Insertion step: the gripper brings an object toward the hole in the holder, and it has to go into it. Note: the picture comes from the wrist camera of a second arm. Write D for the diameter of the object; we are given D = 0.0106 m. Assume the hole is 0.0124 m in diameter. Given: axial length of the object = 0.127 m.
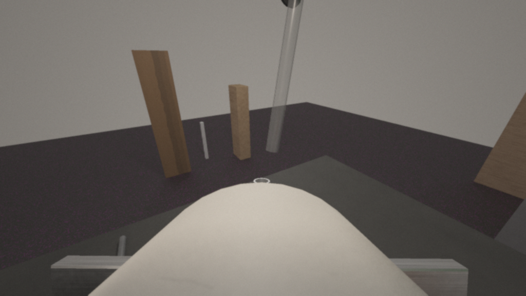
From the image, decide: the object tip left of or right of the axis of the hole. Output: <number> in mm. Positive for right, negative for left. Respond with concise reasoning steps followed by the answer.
Tip at (272, 150), hole at (261, 180)
Gap along the axis ≈ 30.3 mm
Pushed straight in, it lands at (271, 185)
Its miss has a component of 9.7 px right
Scale that way ≈ 1.12 px/mm
Offset = 9.7 / 1.12 = 8.7 mm
=> 8.7

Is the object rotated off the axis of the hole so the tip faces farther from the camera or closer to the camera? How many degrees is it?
Farther, 2°

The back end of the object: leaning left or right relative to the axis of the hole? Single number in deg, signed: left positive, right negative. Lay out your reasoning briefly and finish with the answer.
Tip at (272, 150)
50 mm back along its center line: (282, 88)
If it were straight, that would be at (273, 88)
The difference has a component of 8.4 px right
At about 1.28 px/mm, that's 8.4 / 1.28 = 6.6 mm
Its back end leans asin(6.6 / 50) = 8° that way, so its tip points left
=> -8

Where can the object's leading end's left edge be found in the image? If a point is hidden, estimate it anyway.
(265, 149)

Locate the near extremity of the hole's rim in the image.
(261, 183)

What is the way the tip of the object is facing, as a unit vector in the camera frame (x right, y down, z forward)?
[-0.14, 0.97, 0.22]

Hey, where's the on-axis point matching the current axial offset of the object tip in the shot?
(262, 148)
